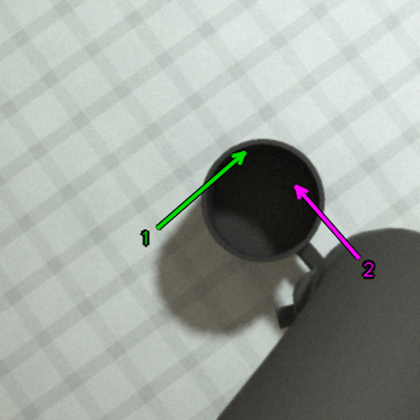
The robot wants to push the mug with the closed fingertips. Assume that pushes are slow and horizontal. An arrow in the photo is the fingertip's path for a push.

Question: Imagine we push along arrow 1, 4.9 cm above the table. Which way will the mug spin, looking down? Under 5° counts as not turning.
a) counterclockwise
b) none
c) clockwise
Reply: c
